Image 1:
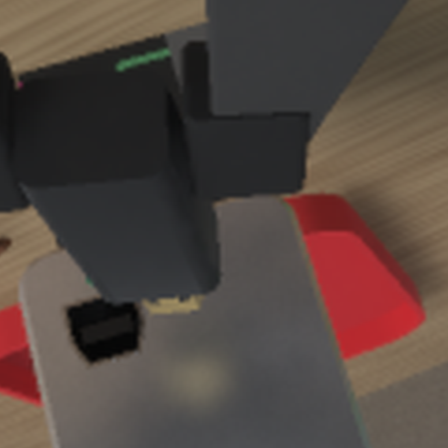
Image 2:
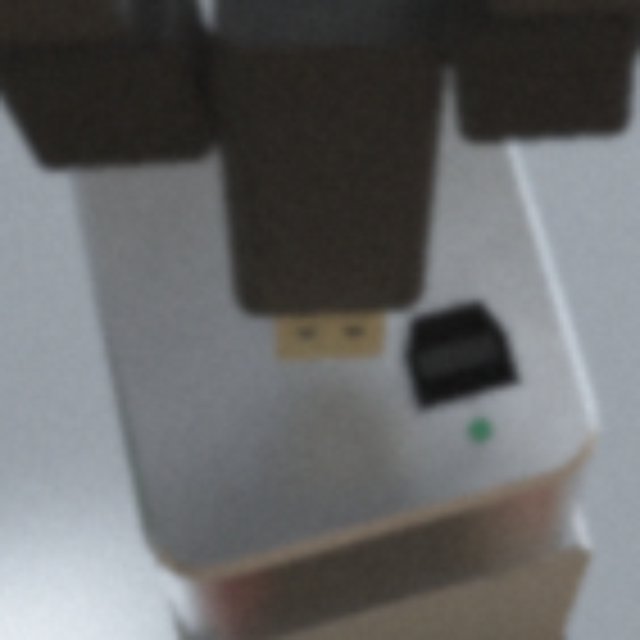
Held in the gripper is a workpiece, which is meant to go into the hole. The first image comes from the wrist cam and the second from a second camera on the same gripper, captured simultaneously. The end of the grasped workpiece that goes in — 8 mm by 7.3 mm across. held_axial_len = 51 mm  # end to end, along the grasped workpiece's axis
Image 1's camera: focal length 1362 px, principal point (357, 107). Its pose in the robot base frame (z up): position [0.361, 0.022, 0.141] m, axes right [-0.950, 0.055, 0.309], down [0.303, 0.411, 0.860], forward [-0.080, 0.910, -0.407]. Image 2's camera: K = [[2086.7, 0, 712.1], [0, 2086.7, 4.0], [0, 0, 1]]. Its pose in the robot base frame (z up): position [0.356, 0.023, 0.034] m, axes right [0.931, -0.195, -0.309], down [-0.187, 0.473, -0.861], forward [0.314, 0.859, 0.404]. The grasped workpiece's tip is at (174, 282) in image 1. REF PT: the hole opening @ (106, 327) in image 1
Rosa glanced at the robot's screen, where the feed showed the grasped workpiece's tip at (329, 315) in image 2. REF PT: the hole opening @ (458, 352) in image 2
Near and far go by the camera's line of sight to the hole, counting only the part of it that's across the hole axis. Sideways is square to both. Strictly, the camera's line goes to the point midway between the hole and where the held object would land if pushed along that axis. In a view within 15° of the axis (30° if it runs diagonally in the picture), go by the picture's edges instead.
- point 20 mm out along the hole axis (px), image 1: (78, 277)
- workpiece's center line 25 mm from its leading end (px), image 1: (140, 219)
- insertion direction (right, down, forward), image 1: [-0.01, 0.43, 0.90]
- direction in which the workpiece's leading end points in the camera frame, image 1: [0.02, 0.38, 0.93]
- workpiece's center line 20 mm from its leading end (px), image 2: (329, 202)
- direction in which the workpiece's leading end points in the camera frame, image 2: [-0.16, 0.51, 0.85]
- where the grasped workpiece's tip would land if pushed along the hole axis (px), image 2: (334, 367)
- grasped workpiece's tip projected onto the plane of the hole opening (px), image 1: (186, 314)

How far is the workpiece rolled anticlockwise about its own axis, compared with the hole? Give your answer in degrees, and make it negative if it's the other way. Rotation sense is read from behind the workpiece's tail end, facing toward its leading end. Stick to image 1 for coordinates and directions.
-12

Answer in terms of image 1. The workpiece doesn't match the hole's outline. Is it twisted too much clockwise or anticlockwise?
clockwise

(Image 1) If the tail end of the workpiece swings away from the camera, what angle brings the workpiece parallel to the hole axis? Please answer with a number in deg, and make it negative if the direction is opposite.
2

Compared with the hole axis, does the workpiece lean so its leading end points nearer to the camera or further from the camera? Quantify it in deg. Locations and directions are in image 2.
nearer, 3°
